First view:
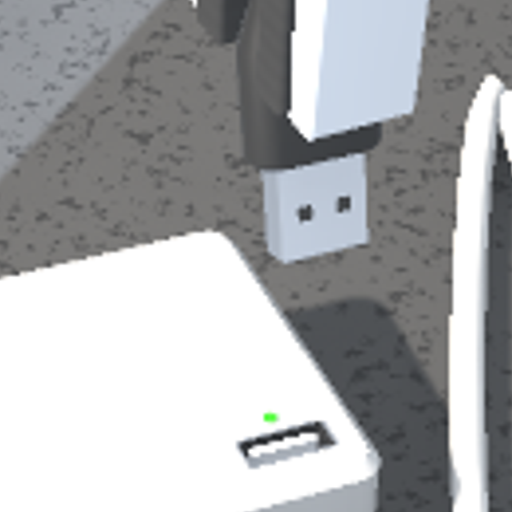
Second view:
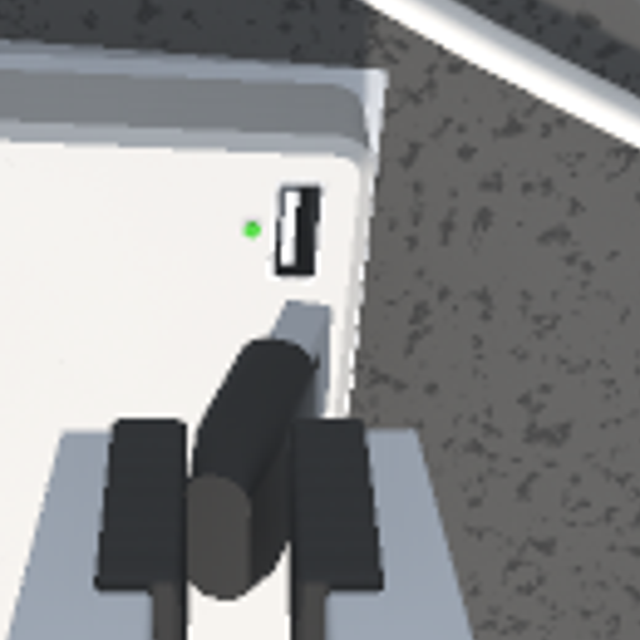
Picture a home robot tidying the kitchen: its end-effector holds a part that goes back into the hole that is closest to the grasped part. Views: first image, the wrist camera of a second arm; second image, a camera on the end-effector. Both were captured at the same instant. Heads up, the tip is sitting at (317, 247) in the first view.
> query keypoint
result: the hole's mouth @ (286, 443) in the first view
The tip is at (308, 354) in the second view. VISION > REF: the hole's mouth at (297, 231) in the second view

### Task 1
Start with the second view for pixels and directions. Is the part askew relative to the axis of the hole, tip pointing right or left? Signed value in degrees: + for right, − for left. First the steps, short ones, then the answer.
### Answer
Tip at (308, 354)
30 mm back along its center line: (222, 530)
If it were straight, that would be at (322, 550)
The difference has a component of 98.6 px left
At about 11.98 px/mm, that's 98.6 / 11.98 = 8.2 mm
Its tail end leans asin(8.2 / 30) = 16° that way, so its tip points right
Answer: 16

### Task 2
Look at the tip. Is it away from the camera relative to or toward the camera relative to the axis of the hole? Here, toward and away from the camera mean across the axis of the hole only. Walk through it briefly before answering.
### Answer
The second view: tip at (308, 354), hole at (297, 231)
The first view: tip at (317, 247), hole at (286, 443)
Let g be the gap along the axis, d the offset away from the second view's camera, and s the offset to the right in the second view
s ≈ 0.3 mm
In the second view it looks 12.2 mm out along the axis: 0.48 g + 0.88 d = 12.2
In the first view it looks 23.9 mm out along the axis: 0.75 g - 0.38 d - 0.55 s = 23.9
Solving: g = 30.6 mm, d = -2.9 mm
Answer: Toward

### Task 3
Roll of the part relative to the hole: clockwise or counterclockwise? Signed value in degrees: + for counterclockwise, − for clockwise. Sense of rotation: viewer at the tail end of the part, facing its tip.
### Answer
3

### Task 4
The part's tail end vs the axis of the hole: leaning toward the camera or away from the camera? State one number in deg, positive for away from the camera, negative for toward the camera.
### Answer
-4
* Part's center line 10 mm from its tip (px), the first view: (313, 168)
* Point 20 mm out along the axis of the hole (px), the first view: (292, 323)
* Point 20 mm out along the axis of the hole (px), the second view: (303, 322)
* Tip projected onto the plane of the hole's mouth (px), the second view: (297, 209)
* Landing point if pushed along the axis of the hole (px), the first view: (306, 437)
